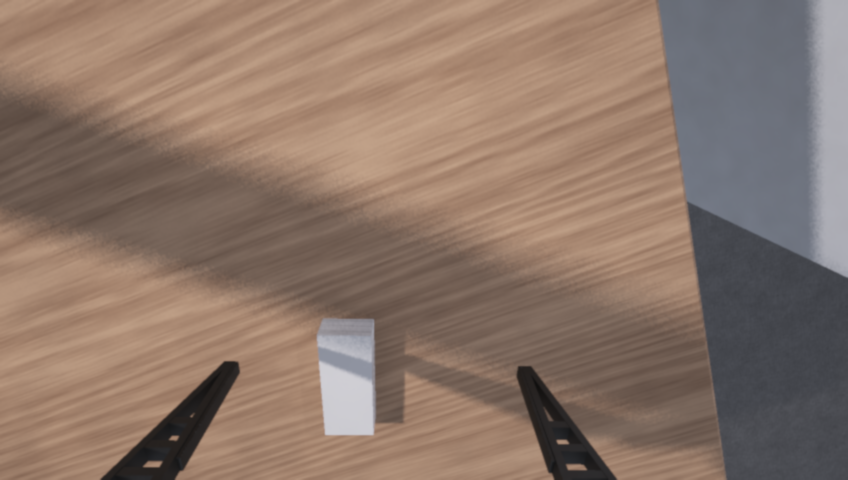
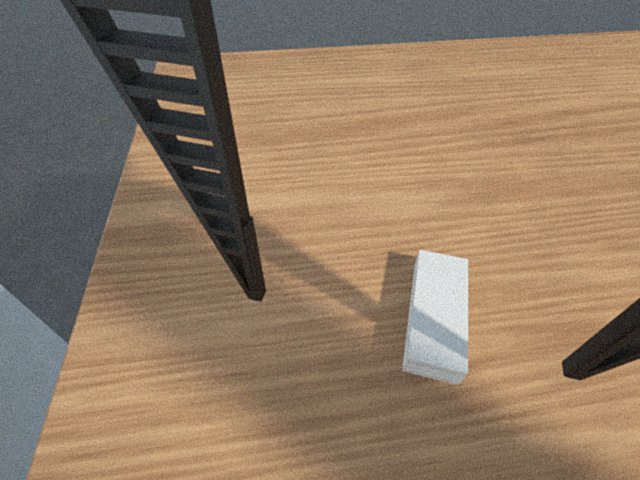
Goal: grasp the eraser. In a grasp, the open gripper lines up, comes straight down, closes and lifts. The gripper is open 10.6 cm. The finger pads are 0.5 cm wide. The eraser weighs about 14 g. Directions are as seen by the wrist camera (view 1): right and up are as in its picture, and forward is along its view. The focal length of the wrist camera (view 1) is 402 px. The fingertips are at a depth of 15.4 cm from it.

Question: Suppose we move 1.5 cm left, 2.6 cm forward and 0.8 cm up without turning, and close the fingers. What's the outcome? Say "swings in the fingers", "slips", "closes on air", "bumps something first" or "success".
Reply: success

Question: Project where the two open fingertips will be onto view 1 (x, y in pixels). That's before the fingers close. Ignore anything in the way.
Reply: (232, 331) and (470, 335)

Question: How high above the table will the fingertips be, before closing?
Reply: 0.6 cm
